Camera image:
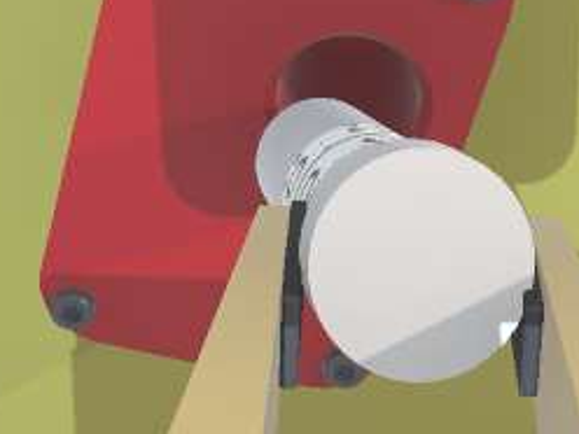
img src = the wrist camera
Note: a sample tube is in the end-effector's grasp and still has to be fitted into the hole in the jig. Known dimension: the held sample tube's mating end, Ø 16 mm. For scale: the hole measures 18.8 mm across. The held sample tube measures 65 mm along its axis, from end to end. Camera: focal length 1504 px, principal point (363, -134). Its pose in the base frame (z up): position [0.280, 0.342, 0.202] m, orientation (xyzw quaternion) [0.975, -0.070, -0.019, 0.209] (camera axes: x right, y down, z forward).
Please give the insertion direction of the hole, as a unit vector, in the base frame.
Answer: [0.00, 0.00, -1.00]

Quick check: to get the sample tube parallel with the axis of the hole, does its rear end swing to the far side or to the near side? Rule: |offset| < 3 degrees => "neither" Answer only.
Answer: Far side

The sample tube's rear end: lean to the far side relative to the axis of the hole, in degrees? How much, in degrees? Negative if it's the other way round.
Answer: -28

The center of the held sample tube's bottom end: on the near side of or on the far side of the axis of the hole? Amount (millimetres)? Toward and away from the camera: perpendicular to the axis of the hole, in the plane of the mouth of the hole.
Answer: Far side, 4.4 mm

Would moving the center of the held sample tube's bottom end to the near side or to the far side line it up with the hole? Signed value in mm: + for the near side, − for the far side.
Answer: 4.4

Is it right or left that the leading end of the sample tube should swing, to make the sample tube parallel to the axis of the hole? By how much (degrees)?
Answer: Right, 8 degrees

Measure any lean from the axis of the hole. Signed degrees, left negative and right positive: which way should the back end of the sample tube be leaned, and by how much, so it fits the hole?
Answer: -8°

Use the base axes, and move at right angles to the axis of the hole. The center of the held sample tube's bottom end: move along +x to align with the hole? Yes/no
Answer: Yes

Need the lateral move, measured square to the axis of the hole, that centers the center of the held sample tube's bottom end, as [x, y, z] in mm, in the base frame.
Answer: [4.3, 3.7, 0.0]

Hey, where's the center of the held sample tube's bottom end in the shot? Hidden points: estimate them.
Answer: (318, 161)

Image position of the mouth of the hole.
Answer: (348, 105)

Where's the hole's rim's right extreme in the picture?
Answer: (421, 108)

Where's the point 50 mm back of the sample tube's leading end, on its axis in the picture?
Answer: (389, 231)

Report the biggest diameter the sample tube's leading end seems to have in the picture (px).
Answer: 116 px

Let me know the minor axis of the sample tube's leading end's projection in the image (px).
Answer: 112 px

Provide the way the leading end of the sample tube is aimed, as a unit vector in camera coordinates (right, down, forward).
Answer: [-0.16, 0.06, 0.98]

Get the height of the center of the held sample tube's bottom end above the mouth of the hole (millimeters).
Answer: 6.2 mm

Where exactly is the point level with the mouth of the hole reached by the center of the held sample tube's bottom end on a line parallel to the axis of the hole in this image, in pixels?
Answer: (320, 133)
